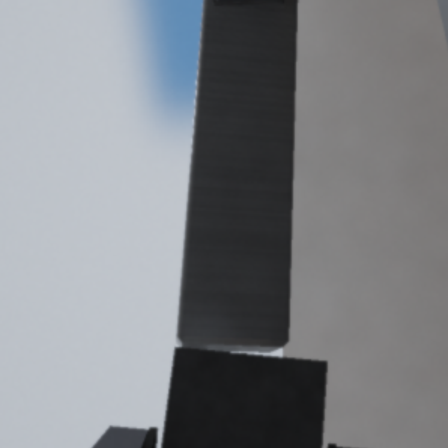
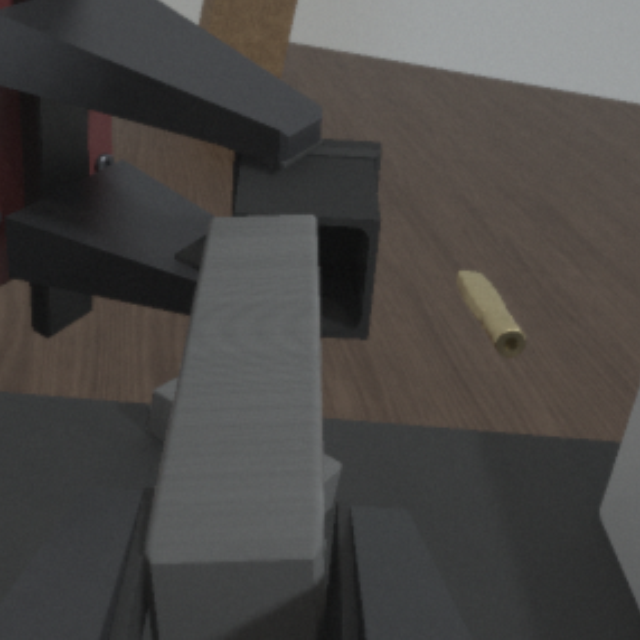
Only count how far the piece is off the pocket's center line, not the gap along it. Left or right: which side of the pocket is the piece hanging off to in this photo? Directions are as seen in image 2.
left
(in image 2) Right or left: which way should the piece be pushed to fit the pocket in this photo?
It should be pushed to the right.
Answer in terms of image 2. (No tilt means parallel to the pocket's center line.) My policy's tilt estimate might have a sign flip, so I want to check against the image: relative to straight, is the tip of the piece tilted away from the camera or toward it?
The tip is tilted away from the camera.
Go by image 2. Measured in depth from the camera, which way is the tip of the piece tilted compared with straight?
Away from the camera
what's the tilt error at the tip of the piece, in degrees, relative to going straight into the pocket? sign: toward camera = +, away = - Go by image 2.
-3°
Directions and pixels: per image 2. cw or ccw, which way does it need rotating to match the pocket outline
cw
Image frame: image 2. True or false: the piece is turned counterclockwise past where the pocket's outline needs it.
True
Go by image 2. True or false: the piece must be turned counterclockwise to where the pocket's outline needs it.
False
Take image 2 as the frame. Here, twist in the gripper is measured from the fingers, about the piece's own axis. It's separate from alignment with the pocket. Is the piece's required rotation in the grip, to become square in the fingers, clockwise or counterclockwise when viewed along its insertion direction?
Clockwise
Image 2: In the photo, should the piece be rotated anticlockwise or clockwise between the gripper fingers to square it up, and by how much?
It should be rotated 7° clockwise between the fingers.
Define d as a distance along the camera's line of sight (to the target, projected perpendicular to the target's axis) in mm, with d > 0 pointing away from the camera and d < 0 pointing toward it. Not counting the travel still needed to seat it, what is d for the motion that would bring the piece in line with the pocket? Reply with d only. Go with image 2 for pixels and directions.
3.6
